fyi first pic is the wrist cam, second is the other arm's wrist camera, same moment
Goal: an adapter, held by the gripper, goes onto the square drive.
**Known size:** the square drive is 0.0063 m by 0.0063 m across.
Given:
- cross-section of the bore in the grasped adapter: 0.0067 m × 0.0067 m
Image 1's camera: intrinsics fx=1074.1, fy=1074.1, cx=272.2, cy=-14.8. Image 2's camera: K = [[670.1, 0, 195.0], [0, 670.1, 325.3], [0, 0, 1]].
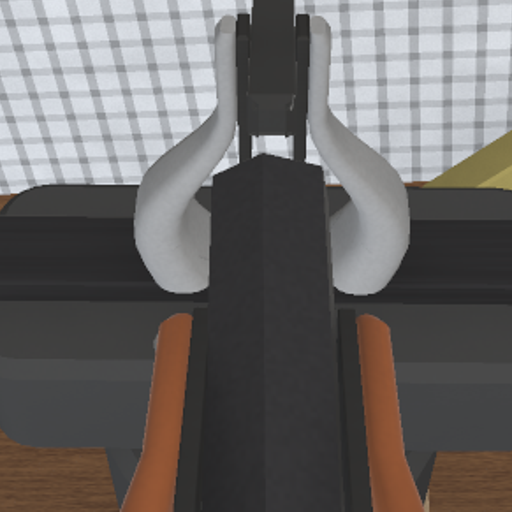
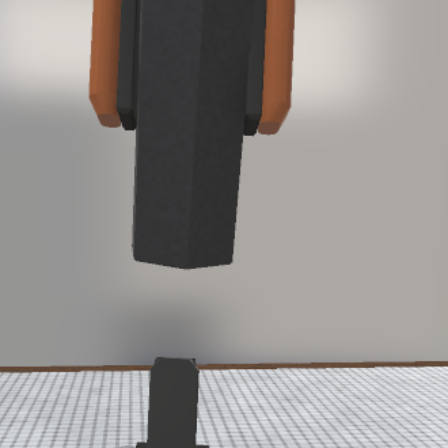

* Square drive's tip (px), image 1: [271, 121]
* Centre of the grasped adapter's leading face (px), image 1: [271, 186]
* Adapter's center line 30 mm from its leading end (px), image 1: [275, 449]
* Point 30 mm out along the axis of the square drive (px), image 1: [269, 284]
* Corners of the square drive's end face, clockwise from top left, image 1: [251, 104], [292, 104], [291, 138], [251, 137]
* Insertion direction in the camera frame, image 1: [0.01, -0.45, 0.89]
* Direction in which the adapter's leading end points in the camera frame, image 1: [-0.01, -0.73, 0.69]
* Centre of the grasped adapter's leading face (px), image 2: [180, 256]
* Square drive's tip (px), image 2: [175, 358]
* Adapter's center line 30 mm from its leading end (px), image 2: [195, 10]
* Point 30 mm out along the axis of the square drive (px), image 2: [186, 134]
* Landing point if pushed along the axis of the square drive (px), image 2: [175, 358]
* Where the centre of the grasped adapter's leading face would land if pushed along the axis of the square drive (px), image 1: [272, 121]
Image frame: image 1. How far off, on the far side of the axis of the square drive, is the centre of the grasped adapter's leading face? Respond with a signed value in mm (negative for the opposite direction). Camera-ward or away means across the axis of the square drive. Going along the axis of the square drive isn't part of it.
0.0
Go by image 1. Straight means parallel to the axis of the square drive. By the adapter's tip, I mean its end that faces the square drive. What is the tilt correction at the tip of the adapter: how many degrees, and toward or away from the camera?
20° away from the camera
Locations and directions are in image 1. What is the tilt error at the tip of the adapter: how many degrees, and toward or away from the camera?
20° toward the camera
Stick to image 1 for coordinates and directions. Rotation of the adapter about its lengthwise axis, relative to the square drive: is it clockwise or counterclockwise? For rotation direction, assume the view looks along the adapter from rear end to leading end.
Counterclockwise
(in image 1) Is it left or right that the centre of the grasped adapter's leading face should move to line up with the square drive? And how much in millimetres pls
0.0 mm
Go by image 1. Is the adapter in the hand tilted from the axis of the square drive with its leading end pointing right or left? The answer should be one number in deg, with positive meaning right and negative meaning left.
-1
